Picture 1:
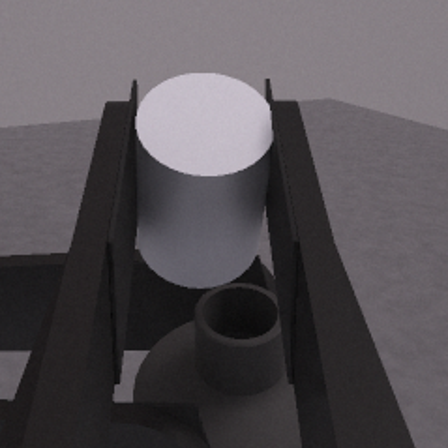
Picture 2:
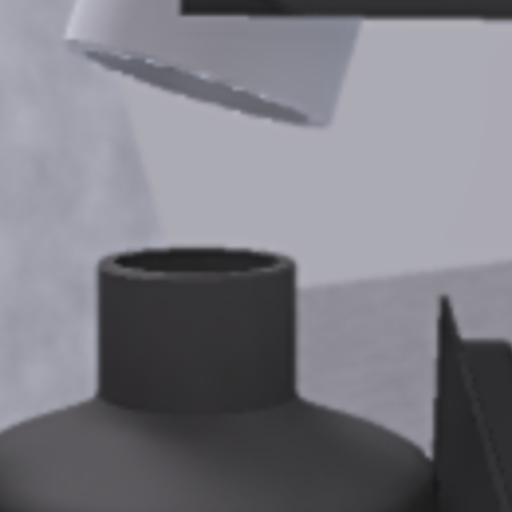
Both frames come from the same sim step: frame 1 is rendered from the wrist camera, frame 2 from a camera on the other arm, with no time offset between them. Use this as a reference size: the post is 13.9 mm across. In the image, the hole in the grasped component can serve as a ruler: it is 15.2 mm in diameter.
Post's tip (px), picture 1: (240, 312)
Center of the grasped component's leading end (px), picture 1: (198, 234)
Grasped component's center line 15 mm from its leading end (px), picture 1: (202, 167)
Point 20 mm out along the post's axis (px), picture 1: (241, 196)
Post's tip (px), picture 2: (196, 260)
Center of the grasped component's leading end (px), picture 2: (196, 88)
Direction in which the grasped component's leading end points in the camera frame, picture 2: [-0.29, 0.95, -0.10]
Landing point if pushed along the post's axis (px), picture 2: (196, 275)
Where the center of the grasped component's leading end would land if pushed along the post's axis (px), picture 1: (199, 302)

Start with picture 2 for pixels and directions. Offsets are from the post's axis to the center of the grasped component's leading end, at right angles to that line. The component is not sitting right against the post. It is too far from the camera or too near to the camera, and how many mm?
Too near to the camera, by 6.5 mm.

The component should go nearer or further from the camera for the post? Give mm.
Further, 6.5 mm.

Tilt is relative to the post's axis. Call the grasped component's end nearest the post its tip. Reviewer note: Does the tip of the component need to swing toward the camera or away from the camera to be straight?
The tip needs to swing 9° away from the camera.
